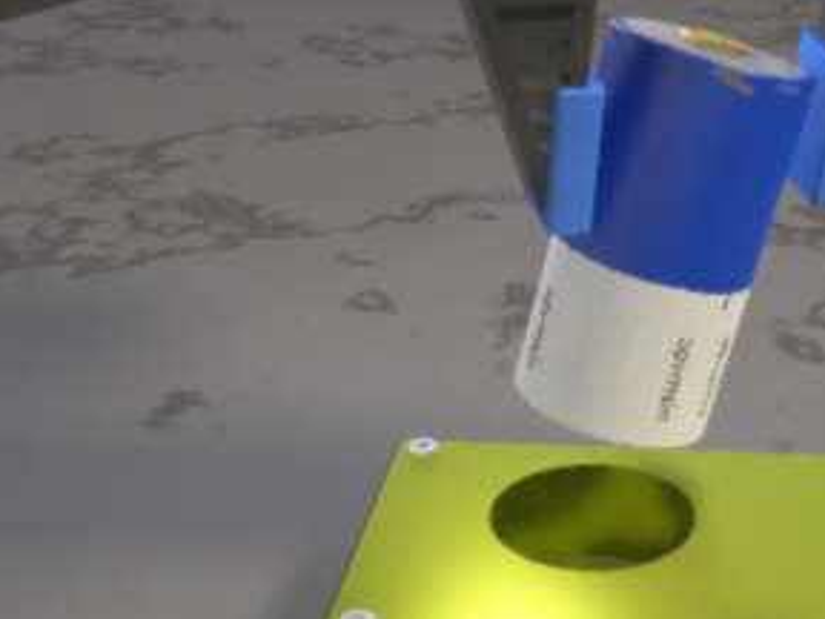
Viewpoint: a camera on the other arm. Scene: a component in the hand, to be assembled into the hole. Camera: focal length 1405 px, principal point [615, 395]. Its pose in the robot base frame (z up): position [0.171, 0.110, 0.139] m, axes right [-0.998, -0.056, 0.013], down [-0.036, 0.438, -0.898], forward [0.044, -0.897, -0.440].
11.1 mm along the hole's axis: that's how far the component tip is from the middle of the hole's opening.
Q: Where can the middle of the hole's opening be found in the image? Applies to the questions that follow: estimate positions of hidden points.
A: [592, 514]

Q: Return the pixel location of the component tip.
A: [609, 403]

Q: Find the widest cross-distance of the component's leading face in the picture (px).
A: 195 px

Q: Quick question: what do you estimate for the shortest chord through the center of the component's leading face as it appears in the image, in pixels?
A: 71 px

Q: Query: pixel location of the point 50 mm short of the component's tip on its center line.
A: [694, 116]

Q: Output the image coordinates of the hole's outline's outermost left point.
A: [488, 513]

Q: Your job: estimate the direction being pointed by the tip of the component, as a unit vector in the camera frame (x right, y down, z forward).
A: [-0.27, 0.90, 0.36]

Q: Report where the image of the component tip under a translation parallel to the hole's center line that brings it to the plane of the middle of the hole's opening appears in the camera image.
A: [608, 461]

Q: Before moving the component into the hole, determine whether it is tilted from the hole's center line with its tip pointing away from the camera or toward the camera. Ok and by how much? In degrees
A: Toward, 4.2 degrees

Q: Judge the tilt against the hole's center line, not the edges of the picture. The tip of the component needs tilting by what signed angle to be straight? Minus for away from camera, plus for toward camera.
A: -4.2°

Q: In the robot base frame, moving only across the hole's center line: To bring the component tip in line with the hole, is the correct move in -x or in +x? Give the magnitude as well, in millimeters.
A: +x, 1 mm

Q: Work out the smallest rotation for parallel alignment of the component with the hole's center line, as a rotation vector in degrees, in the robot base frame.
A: [-5, 14, 0]

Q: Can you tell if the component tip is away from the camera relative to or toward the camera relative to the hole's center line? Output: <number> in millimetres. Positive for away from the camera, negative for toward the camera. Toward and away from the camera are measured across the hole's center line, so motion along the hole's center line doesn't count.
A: 18

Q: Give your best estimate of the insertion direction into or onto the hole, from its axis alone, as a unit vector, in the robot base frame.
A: [0.00, 0.00, -1.00]

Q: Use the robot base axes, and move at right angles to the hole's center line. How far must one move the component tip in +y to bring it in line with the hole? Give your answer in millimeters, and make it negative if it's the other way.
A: 18

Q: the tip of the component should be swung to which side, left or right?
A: right

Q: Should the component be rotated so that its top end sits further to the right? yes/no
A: no
